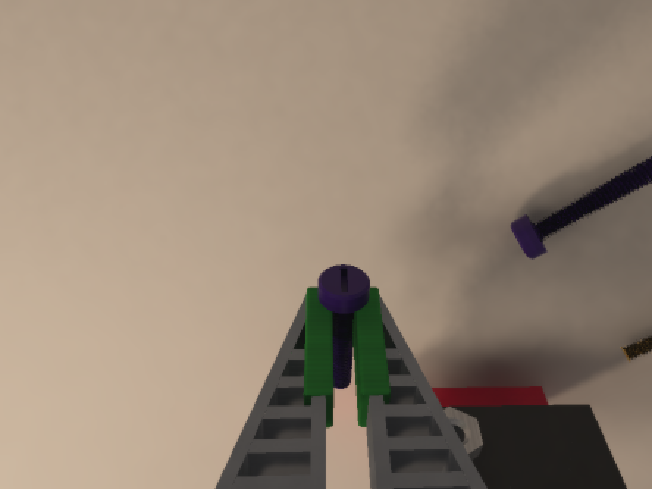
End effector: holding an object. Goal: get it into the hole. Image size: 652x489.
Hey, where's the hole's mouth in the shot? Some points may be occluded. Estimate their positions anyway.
[454, 431]
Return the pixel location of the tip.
[340, 380]
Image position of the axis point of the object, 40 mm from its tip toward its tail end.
[343, 298]
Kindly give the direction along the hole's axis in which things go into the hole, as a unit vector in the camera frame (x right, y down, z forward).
[-0.04, 0.71, 0.70]
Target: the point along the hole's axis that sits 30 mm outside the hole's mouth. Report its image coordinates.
[471, 381]
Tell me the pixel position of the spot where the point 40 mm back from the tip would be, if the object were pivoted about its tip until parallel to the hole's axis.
[343, 298]
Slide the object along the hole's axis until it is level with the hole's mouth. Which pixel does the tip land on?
[339, 408]
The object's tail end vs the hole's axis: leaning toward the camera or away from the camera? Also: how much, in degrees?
0.0°
